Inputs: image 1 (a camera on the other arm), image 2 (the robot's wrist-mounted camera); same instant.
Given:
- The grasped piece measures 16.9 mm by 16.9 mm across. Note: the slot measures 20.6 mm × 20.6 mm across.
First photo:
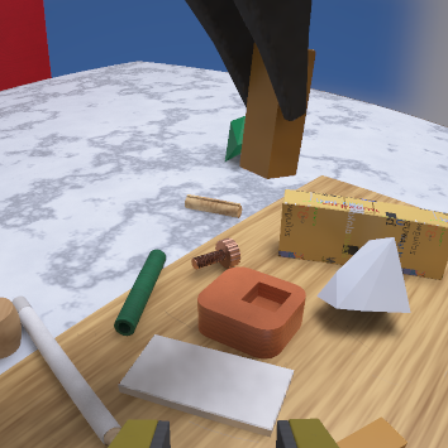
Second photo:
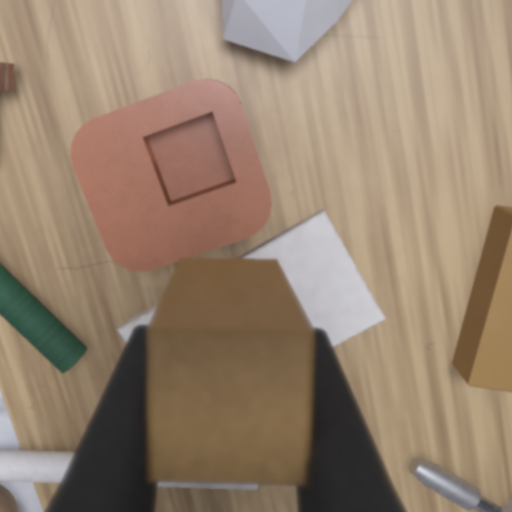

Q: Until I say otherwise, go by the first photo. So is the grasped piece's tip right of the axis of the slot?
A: No
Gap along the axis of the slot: 78.6 mm
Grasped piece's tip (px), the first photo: [267, 171]
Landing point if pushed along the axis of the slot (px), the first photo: [257, 318]
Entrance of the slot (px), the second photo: [189, 159]
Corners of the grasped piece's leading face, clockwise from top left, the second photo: [183, 260], [273, 261], [270, 348], [183, 346]

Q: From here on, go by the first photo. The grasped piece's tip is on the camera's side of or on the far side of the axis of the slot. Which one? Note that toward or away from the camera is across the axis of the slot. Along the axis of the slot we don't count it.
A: Camera's side

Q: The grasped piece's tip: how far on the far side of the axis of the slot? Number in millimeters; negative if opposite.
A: -19.9
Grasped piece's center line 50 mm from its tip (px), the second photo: [229, 397]
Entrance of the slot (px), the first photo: [266, 296]
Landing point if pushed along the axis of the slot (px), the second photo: [229, 219]

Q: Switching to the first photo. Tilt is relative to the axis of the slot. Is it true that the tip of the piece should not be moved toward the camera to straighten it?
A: Yes

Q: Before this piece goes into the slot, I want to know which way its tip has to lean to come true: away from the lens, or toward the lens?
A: Away from the lens
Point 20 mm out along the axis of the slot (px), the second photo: [185, 168]
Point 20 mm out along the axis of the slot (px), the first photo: [269, 265]
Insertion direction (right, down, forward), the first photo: [0.01, 0.75, 0.66]
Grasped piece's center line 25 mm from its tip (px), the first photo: [275, 114]

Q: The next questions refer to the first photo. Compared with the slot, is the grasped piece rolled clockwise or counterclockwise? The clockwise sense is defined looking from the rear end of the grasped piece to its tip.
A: Clockwise

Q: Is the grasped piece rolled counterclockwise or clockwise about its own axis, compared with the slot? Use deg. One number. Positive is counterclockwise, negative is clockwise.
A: -20
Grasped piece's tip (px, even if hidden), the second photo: [227, 304]

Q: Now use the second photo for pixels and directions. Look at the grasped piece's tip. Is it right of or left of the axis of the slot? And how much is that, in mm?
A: Right, 11.4 mm

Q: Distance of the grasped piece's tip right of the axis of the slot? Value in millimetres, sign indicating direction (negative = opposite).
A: +11.4
